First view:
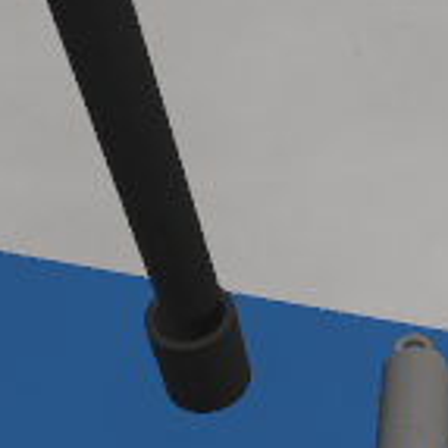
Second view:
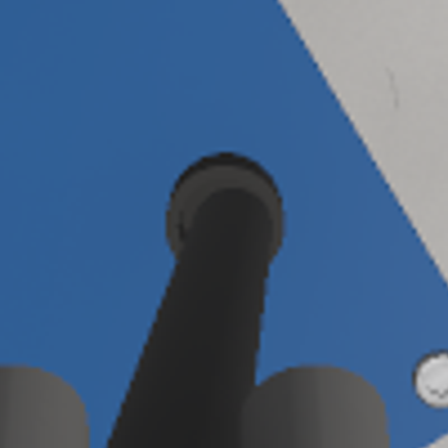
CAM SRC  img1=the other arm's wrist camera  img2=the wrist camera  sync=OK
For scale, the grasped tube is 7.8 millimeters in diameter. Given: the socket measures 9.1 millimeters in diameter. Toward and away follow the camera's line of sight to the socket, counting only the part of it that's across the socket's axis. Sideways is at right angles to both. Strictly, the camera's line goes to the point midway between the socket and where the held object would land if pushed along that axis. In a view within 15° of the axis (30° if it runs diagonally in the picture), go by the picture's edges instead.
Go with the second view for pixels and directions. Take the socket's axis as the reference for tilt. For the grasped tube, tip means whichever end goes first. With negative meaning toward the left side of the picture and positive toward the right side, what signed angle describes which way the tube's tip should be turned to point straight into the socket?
-2°
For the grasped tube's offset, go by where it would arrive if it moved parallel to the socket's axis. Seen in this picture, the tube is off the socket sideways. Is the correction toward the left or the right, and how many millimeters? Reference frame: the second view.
Toward the left, 0.7 mm
